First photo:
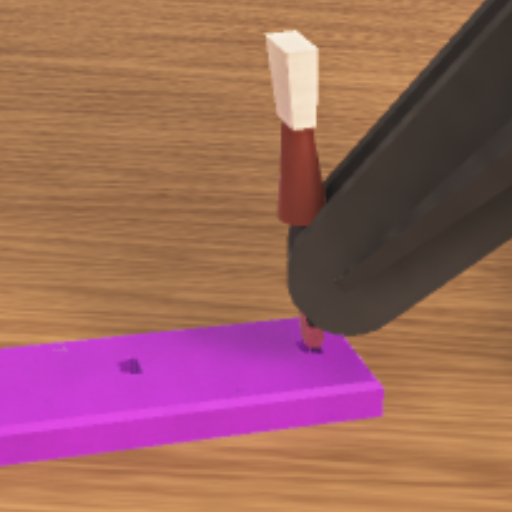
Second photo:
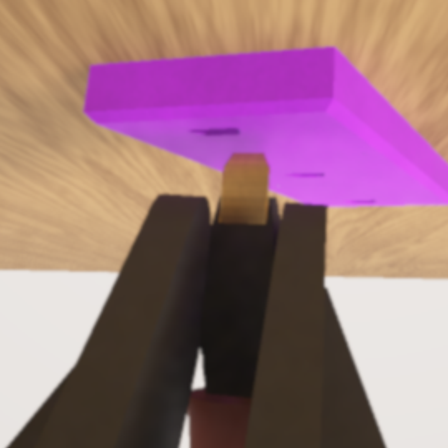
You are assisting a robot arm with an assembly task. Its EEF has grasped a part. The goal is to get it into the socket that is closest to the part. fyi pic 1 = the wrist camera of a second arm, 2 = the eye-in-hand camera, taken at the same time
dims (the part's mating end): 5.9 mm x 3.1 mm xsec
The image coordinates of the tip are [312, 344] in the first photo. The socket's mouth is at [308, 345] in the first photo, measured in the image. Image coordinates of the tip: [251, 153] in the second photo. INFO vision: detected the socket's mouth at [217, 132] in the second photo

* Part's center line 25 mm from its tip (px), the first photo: [303, 216]
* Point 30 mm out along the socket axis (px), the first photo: [315, 195]
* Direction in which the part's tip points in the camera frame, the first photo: [0.04, 0.89, 0.46]
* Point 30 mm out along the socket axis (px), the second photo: [194, 420]
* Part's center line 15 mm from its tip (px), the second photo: [242, 290]
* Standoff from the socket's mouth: 0.003 m
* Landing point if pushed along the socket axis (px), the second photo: [252, 132]
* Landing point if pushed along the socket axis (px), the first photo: [311, 356]
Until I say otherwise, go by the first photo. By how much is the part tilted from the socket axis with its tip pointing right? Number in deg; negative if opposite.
+6.0
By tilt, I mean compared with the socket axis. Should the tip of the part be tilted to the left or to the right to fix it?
The tip should be tilted to the left.
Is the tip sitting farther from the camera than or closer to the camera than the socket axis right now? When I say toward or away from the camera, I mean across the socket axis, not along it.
Closer
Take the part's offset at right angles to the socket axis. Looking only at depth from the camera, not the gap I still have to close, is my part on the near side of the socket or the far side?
It's on the near side.
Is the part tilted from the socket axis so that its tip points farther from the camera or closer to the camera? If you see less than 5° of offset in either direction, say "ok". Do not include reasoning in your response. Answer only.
ok
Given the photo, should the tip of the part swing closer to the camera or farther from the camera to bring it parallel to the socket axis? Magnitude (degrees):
0.4° farther
